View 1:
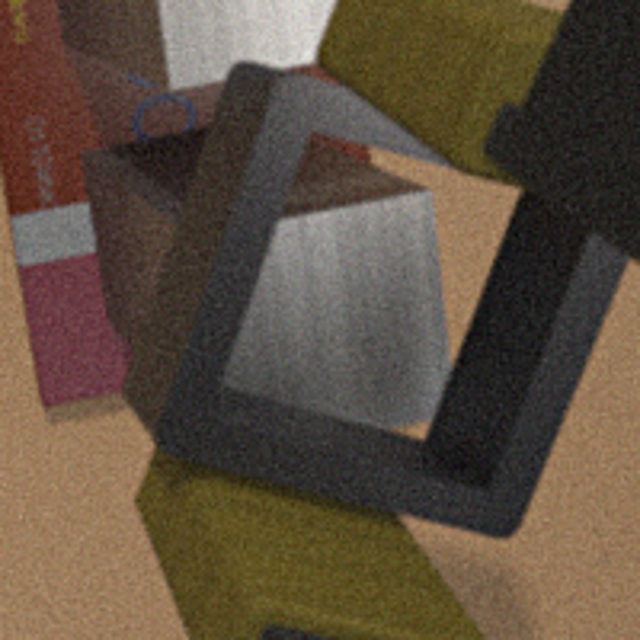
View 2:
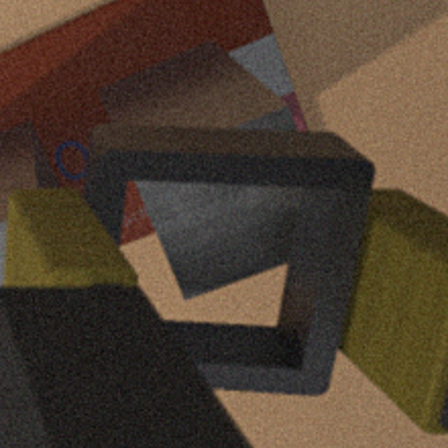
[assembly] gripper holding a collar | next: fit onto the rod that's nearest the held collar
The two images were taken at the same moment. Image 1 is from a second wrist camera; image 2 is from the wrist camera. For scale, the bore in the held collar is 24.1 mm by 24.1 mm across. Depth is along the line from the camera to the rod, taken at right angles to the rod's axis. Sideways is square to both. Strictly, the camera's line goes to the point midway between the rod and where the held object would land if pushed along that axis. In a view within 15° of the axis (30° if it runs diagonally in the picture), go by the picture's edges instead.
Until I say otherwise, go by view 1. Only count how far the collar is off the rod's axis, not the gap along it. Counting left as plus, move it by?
-1 mm

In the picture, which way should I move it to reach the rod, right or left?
right

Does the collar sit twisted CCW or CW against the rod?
It sits twisted 27° CW.

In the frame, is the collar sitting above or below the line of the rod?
Above

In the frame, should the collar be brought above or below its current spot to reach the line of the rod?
Below

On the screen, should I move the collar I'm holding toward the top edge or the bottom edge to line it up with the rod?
bottom
